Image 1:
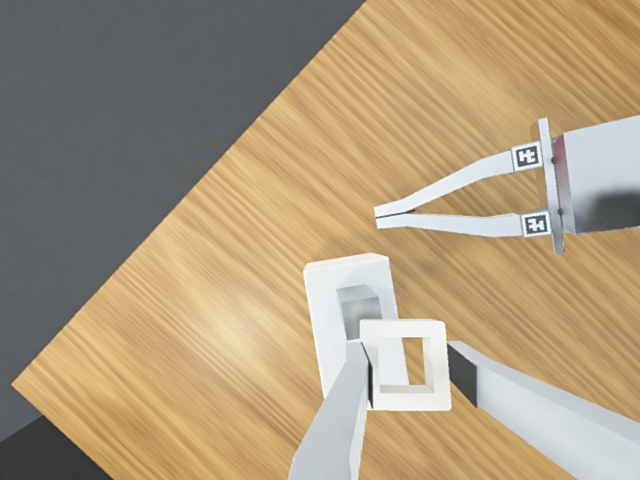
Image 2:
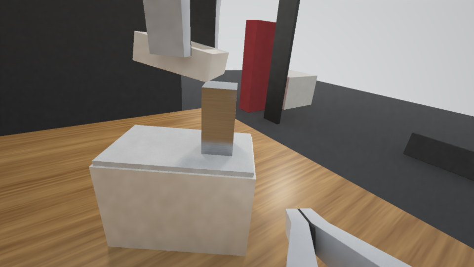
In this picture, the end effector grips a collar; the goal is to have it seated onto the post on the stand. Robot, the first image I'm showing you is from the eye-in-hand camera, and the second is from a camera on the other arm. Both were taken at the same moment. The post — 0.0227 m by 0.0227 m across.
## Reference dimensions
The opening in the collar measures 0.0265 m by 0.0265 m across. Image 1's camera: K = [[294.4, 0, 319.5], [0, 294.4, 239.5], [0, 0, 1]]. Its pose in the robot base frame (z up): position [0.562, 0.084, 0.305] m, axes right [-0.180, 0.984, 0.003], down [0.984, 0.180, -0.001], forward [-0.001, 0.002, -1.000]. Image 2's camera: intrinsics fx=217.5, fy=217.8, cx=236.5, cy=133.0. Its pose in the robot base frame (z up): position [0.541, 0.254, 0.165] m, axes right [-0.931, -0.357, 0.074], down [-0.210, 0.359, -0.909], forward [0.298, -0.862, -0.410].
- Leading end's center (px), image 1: x=399, y=358
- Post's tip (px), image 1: x=362, y=318
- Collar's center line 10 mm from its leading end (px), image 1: x=403, y=362
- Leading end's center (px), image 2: x=184, y=67
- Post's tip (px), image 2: x=220, y=84
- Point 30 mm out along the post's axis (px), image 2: x=223, y=37
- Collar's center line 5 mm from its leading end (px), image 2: x=185, y=59
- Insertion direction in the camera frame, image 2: [-0.07, 0.91, 0.41]
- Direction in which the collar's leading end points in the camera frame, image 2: [-0.25, 0.88, 0.39]
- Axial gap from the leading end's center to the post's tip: 12 mm
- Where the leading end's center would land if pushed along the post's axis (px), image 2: x=184, y=87
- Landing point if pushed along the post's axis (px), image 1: x=393, y=350
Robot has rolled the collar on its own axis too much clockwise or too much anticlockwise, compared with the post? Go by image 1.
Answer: clockwise
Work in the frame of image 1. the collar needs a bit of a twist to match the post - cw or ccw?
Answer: ccw
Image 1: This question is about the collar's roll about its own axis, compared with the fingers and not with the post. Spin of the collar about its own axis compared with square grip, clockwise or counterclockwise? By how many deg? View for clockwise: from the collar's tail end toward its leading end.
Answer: 0°
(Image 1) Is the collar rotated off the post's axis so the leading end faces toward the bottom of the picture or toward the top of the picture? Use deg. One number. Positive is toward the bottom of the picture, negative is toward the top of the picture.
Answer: 10
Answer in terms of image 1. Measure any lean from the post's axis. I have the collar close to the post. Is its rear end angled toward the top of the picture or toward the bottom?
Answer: Top
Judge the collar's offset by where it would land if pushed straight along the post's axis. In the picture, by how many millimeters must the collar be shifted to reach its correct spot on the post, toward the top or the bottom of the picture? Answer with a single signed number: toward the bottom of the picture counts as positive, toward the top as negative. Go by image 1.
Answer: -19 mm
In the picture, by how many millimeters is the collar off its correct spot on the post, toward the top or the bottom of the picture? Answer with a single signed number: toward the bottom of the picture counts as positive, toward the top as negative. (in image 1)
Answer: +19 mm
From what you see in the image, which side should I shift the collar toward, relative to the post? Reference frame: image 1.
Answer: The left
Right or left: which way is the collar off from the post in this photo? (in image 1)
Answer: It's off to the right.
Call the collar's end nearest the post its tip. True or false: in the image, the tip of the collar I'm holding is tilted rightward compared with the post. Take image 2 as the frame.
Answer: False
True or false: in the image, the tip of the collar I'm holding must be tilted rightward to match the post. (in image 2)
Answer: True
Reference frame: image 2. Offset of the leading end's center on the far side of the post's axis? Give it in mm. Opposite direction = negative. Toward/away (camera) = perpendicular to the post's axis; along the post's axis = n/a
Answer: -11
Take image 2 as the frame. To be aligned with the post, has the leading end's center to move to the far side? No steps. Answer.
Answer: Yes
